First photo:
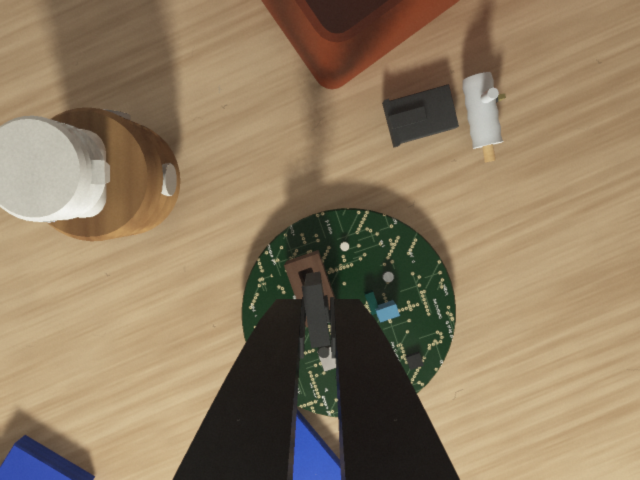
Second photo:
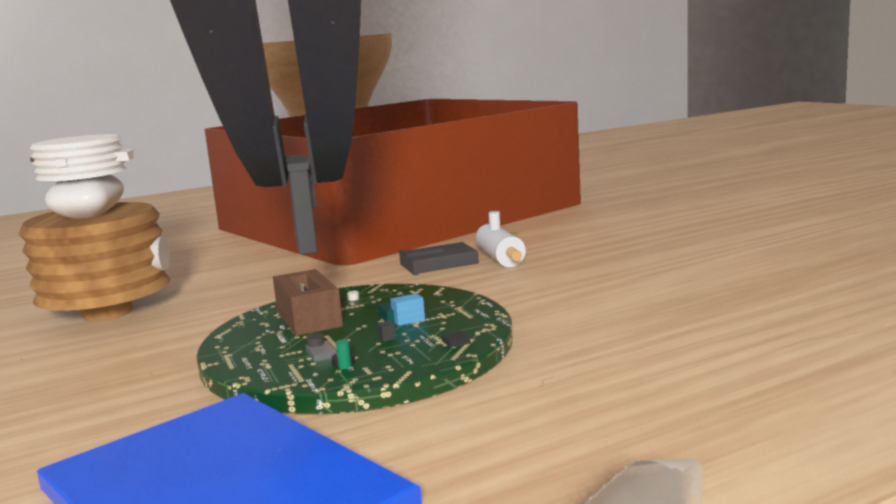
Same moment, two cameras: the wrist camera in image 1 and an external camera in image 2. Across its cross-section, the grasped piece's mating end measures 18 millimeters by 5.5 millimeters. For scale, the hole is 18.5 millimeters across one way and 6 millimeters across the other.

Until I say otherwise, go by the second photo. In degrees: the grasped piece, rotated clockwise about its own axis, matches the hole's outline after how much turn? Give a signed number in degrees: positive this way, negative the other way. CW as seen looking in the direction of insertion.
-10
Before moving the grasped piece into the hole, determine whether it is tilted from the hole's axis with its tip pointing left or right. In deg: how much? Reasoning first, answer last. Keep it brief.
Tip at x=306, y=247
20 mm back along its center line: x=298, y=183
If it were straight, that would be at x=298, y=183
The difference has a component of 0.0 px left
At about 3.33 px/mm, that's 0.0 / 3.33 = 0.0 mm
Its back end leans asin(0.0 / 20) = 0° that way
So: 0°
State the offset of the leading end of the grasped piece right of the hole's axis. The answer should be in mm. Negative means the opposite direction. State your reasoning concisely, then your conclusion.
Tip at x=306, y=247, hole at x=304, y=282
Gap along the axis ≈ 11.1 mm
Pushed straight in, it lands at x=310, y=281
Its miss has a component of 6.4 px right
Scale that way ≈ 3.23 px/mm
Offset = 6.4 / 3.23 = 2.0 mm
So: +2.0
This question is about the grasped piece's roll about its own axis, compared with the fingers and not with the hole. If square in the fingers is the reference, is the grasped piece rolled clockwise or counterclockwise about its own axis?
counterclockwise
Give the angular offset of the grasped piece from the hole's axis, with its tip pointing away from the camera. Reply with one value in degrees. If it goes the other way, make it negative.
0
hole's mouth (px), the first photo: x=312, y=290
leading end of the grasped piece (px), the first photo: x=316, y=295
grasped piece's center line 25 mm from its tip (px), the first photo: x=316, y=314
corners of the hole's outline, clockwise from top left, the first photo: x=297, y=271, x=311, y=267, x=326, y=309, x=312, y=314
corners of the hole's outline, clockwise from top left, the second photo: x=288, y=277, x=306, y=273, x=321, y=287, x=301, y=291
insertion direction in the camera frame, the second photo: [0.07, 0.97, 0.25]
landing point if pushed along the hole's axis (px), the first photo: x=317, y=289
